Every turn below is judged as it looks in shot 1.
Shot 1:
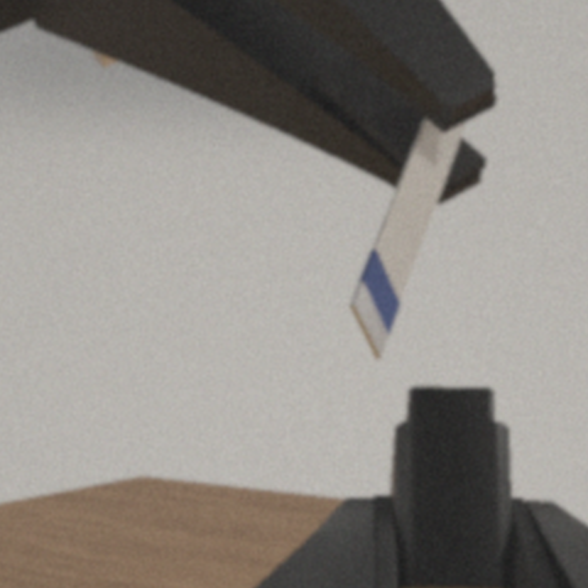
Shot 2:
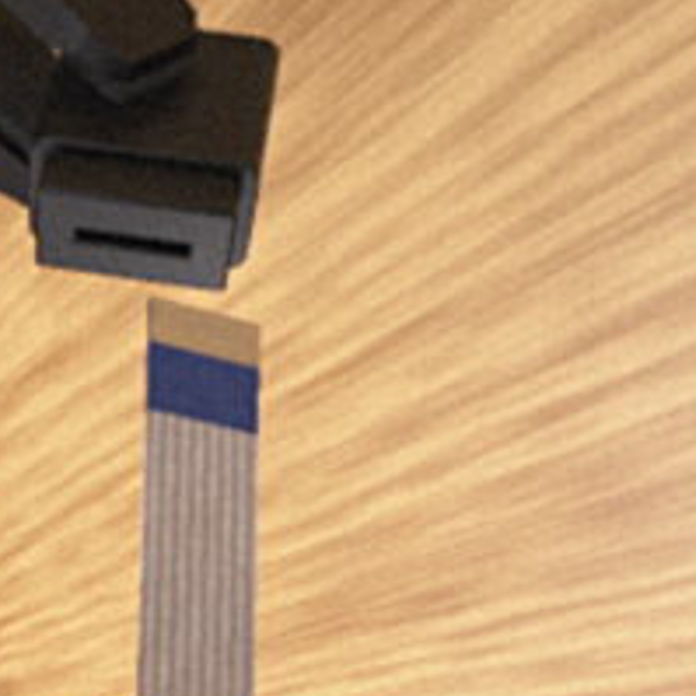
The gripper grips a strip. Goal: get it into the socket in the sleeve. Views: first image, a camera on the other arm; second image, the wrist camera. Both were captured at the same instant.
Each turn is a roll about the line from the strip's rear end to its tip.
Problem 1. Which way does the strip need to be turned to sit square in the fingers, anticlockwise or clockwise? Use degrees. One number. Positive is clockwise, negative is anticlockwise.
22.8
